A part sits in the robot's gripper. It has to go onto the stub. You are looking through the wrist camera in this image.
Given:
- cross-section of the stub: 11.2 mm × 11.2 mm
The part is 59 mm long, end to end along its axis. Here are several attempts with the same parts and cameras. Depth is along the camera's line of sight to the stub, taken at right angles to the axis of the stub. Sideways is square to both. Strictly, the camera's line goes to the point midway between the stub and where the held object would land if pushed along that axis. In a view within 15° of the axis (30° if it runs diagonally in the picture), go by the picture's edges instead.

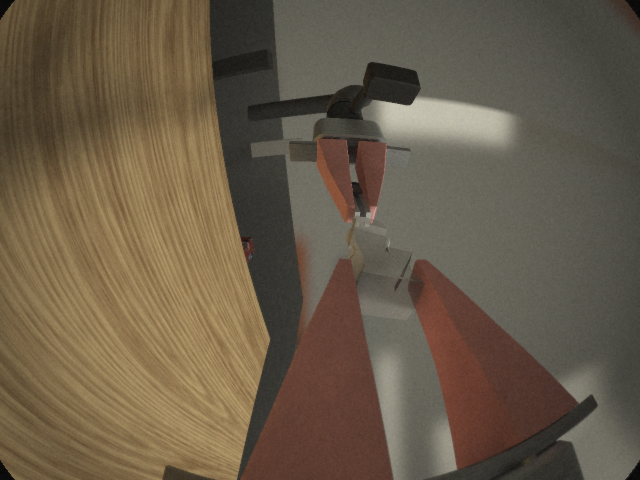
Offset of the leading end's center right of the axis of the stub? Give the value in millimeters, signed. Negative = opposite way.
-0.9

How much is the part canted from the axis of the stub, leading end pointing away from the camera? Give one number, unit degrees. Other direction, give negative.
0

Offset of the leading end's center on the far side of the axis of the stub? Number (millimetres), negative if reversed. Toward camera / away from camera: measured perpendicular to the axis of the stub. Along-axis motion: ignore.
-2.8

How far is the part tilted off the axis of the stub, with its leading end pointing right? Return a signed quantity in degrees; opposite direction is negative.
0

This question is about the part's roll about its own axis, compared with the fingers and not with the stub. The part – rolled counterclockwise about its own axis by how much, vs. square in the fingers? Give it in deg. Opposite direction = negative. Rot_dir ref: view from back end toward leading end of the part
-13
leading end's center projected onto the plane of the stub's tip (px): (359, 216)

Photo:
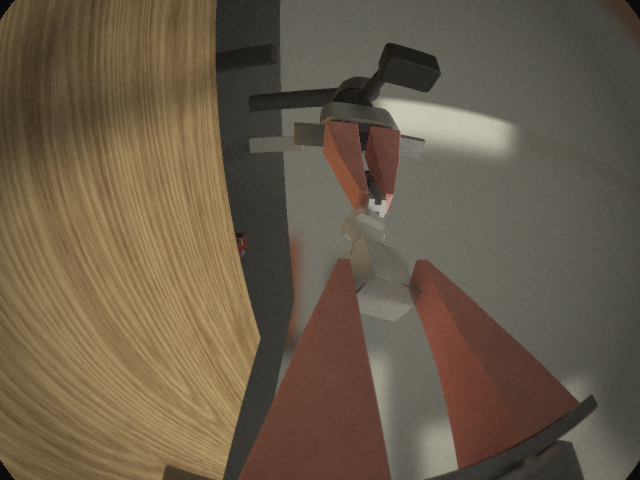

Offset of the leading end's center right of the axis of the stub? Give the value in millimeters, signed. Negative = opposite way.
-11.8

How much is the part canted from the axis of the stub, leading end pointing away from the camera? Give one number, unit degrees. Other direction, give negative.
-10

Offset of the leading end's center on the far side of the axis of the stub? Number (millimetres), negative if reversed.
1.5

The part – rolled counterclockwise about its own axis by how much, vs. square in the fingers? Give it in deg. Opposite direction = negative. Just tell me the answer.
-28
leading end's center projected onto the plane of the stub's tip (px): (360, 218)

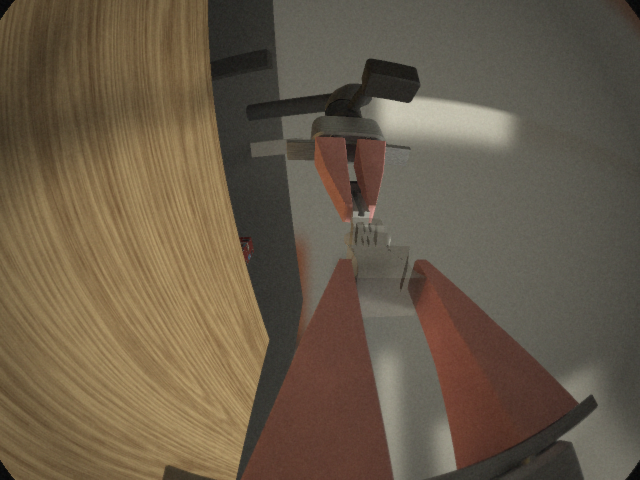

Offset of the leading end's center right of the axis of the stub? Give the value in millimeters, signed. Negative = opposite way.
0.0

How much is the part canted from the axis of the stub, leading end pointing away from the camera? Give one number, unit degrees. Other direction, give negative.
0

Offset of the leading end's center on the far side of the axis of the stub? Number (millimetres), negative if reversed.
0.0

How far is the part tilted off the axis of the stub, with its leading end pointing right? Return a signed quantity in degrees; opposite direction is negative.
0

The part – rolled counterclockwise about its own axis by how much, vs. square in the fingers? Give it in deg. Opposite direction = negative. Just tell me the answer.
0
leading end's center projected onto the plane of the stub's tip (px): (360, 219)

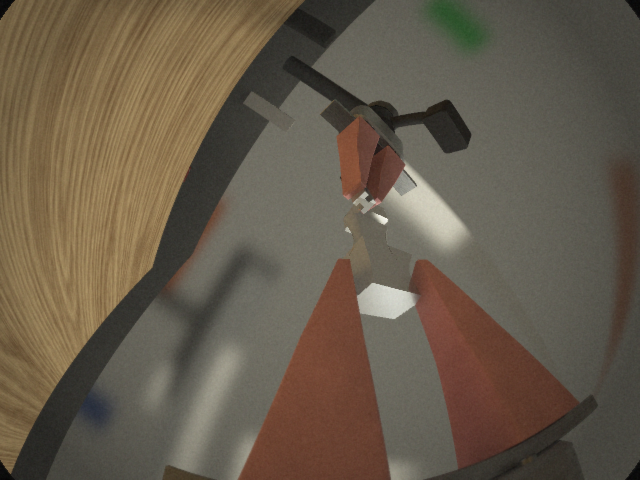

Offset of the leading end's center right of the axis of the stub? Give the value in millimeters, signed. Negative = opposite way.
-3.2

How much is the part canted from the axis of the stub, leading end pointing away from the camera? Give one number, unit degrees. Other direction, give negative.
-15

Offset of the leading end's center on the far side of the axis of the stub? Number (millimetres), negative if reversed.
-2.5

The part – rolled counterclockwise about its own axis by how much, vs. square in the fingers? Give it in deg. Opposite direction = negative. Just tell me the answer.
-25
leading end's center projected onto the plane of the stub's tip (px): (358, 201)

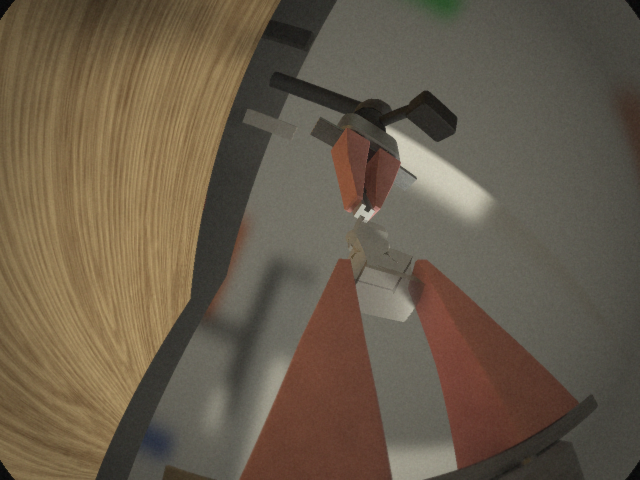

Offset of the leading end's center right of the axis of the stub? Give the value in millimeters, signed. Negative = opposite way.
-4.0

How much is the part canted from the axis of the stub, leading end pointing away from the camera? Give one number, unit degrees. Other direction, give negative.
3

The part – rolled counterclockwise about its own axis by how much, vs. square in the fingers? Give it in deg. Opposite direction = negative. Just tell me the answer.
-17
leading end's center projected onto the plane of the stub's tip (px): (359, 215)
